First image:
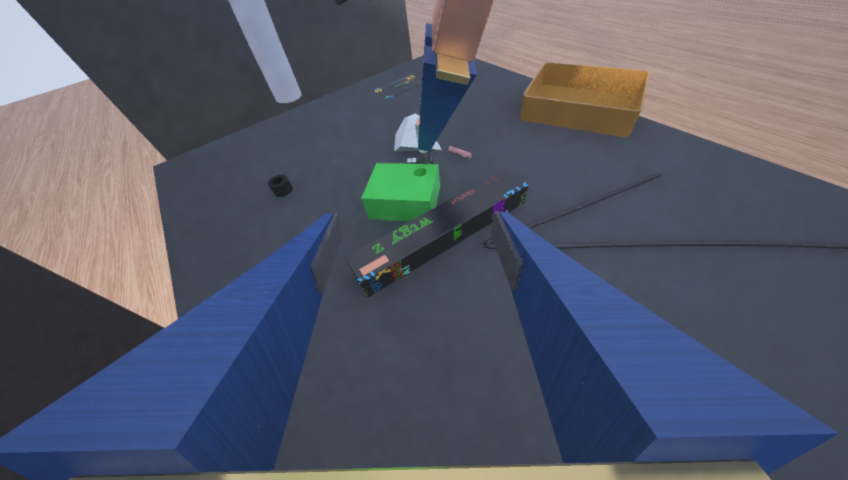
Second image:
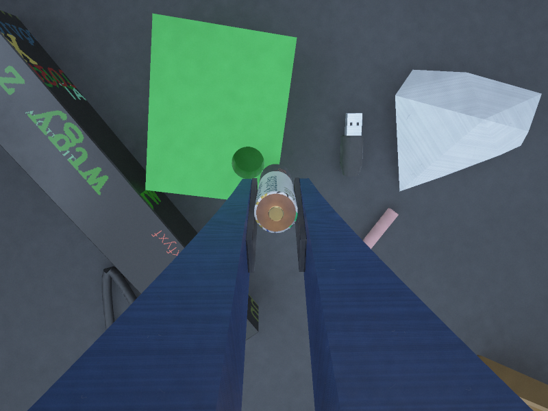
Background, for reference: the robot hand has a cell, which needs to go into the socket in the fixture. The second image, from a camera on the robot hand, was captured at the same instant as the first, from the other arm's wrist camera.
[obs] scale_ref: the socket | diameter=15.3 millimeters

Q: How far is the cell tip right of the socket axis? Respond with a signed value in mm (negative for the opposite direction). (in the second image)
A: 13

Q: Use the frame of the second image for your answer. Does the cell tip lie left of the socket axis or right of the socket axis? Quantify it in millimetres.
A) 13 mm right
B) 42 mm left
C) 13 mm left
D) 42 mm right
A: A

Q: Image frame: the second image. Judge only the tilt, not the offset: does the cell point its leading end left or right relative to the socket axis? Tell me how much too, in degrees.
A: right, 3°

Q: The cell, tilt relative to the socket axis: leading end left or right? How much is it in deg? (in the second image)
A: right, 3°

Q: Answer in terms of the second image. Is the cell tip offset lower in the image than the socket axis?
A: yes

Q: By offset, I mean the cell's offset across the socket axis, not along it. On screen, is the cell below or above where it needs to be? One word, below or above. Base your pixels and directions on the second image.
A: below
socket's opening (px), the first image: (420, 172)
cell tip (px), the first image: (425, 160)
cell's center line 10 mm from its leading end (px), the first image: (425, 153)
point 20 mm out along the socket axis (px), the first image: (417, 157)
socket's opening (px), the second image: (248, 163)
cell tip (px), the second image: (275, 179)
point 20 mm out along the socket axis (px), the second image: (246, 170)
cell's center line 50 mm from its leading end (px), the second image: (276, 212)
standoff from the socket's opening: 6 mm
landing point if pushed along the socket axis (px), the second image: (275, 176)
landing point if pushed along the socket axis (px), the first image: (426, 164)

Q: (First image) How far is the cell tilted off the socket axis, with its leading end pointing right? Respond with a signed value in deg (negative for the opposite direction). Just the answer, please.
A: -1
